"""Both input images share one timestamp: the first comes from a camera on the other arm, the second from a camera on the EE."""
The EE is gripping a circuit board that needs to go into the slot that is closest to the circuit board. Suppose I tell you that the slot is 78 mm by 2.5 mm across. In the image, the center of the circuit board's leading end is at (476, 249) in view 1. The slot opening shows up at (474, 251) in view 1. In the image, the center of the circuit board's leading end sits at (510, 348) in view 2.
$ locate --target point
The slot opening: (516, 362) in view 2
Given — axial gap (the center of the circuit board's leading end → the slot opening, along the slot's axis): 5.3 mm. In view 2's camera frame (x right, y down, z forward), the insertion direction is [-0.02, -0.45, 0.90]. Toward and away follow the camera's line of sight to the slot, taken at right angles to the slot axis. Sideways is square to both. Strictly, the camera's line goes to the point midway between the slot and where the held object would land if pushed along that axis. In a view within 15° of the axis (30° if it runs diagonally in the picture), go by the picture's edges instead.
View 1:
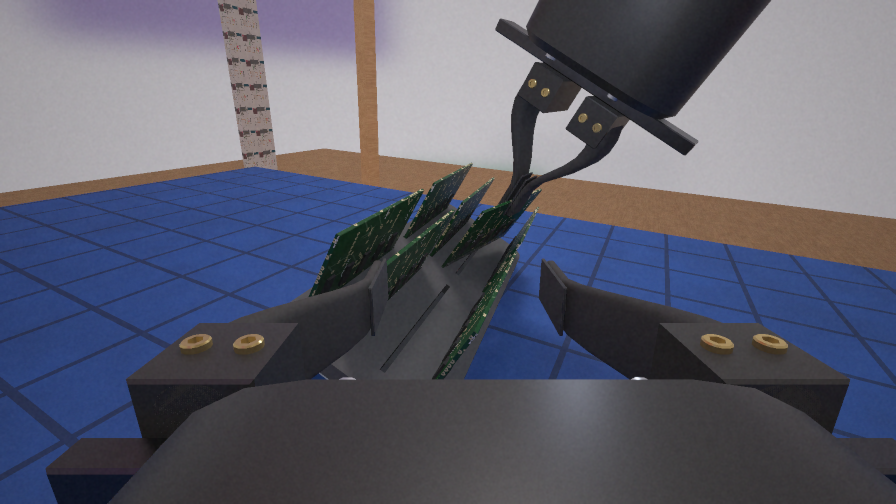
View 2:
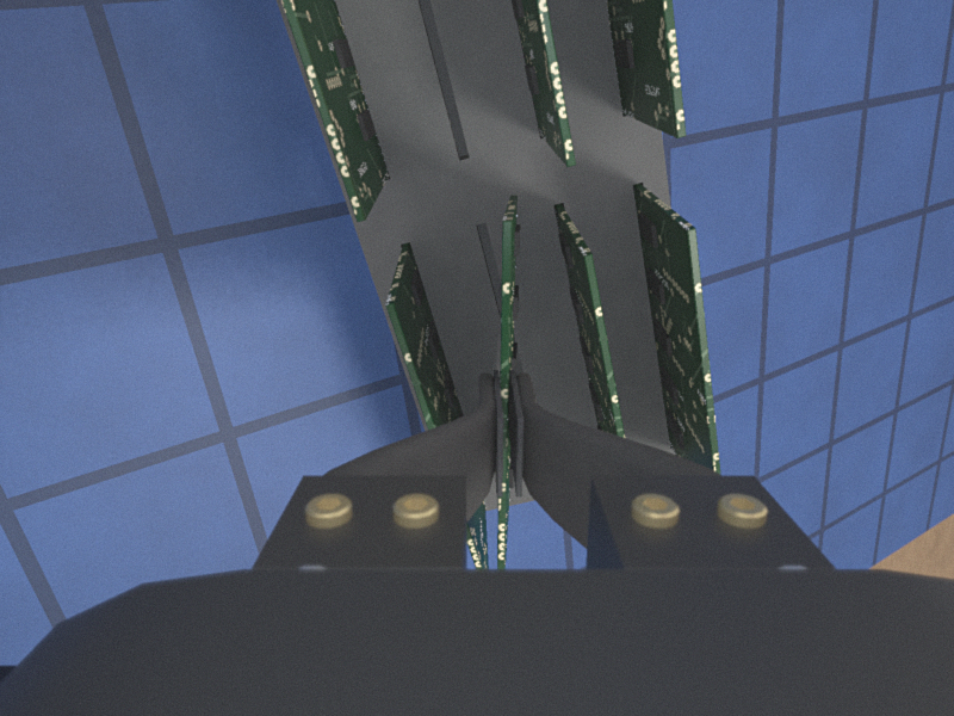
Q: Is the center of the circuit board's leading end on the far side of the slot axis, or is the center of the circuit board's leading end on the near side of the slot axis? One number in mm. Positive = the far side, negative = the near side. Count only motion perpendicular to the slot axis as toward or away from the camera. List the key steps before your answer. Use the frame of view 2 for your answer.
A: View 2: leading end at (510, 348), slot at (516, 362)
View 1: leading end at (476, 249), slot at (474, 251)
Let g be the gap along the axis, d the offset away from view 2's camera, and s the offset to the right in view 2
s ≈ -0.9 mm
In view 2 it looks -3.7 mm out along the axis: 0.46 g + 0.89 d = -3.7
In view 1 it looks 1.8 mm out along the axis: 0.9 g + 0.43 d + 0.05 s = 1.8
Solving: g = 5.4 mm, d = -6.9 mm
Answer: -6.9
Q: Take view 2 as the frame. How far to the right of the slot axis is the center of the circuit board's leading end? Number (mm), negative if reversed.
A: -0.9
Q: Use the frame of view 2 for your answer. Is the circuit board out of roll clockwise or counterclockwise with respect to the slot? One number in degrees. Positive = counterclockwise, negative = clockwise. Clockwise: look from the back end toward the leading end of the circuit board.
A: -14
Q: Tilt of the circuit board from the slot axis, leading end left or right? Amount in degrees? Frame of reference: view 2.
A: Right, 5 deg
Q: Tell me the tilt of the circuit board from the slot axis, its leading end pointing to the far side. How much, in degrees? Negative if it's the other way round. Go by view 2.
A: 8
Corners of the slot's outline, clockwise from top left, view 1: (486, 233), (488, 235), (459, 274), (455, 272)
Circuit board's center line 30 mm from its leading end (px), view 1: (501, 217)
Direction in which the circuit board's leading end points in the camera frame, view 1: [-0.48, 0.65, 0.59]
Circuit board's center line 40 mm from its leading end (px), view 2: (504, 413)
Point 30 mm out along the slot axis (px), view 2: (526, 421)
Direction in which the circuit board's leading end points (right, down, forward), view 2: [0.08, -0.34, 0.94]
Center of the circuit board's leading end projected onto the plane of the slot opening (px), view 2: (509, 340)
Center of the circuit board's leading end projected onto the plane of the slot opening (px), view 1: (472, 255)
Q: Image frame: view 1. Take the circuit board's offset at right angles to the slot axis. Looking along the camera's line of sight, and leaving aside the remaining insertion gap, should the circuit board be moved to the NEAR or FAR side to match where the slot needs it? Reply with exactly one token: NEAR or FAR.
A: FAR
